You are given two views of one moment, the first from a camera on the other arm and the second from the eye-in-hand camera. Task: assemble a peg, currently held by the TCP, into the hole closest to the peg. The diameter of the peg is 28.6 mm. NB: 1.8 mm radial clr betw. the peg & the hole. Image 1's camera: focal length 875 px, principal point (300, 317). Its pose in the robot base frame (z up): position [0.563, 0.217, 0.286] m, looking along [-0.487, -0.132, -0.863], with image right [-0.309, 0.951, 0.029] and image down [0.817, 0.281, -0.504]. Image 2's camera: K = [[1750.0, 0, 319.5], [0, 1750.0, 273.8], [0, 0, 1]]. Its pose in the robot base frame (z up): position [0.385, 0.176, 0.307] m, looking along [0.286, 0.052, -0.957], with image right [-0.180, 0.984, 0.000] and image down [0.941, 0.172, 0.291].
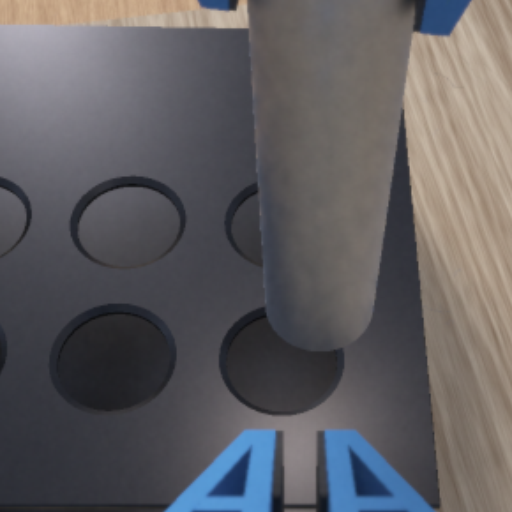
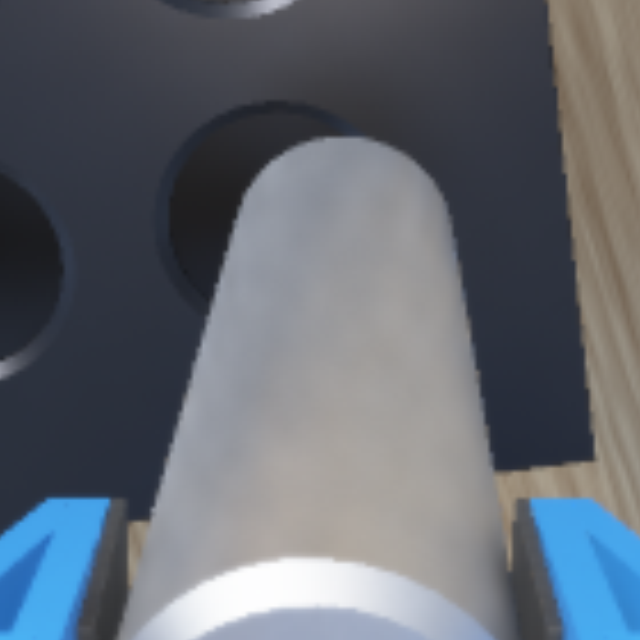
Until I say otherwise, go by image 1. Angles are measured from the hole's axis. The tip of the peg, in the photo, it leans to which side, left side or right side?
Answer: right
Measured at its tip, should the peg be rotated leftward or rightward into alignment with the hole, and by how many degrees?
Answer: Leftward, 2°
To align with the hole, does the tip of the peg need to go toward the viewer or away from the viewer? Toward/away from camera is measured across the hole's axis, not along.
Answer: toward
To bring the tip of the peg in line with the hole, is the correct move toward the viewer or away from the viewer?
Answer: toward
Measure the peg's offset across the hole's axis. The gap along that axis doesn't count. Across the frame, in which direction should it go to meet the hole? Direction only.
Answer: left
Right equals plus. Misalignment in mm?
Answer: 9.5 mm
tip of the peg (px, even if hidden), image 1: (319, 308)
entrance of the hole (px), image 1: (281, 358)
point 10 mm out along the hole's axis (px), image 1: (282, 341)
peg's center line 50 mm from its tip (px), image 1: (324, 188)
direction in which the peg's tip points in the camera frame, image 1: [0.00, 0.51, 0.86]
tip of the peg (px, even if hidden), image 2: (343, 239)
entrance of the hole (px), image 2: (278, 223)
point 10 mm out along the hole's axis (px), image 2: (276, 242)
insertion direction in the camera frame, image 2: [0.00, -0.29, 0.96]
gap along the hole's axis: 23.3 mm
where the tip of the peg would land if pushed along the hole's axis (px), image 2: (341, 195)
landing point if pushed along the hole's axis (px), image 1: (315, 349)
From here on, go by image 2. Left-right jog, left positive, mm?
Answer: 9.2 mm
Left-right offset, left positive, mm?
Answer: -9.2 mm
